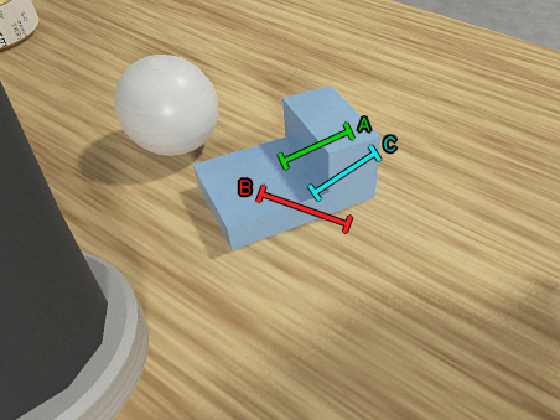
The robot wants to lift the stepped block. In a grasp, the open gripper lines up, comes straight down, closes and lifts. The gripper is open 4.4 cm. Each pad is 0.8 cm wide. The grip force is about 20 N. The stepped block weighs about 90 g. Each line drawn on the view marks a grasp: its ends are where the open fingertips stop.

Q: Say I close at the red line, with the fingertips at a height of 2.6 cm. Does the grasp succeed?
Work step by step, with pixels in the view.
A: Open fingertips: (261, 193) and (347, 224)
Way in: clear.
Between the pads: nothing. They close 1.0 cm short of it.
Answer: No.
